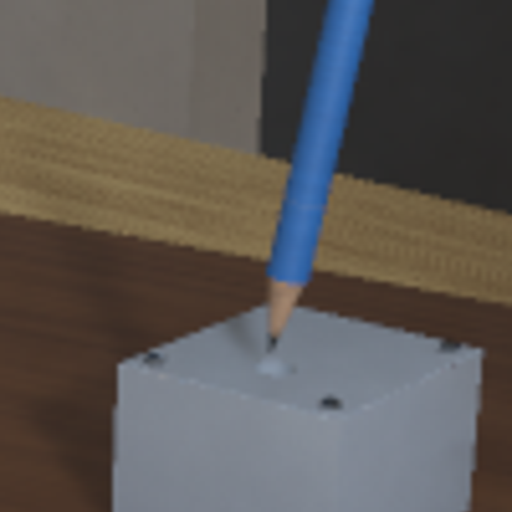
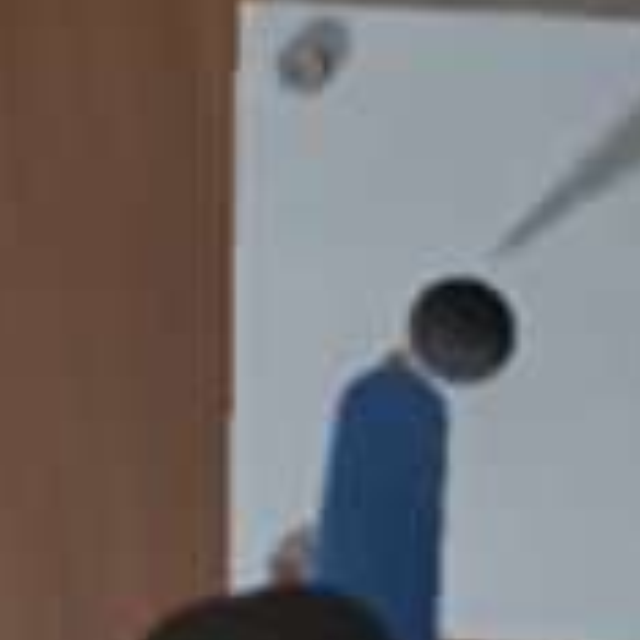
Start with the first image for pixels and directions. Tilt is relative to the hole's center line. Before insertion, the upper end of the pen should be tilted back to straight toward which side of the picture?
Left
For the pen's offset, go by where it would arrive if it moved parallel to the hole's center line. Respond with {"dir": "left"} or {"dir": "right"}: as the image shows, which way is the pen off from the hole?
{"dir": "left"}
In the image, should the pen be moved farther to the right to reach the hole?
Yes
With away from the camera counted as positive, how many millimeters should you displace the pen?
4.4 mm
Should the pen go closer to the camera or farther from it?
Farther
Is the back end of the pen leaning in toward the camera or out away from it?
away
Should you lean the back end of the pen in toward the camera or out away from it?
toward
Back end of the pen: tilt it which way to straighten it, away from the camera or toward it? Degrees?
Toward the camera, 4°
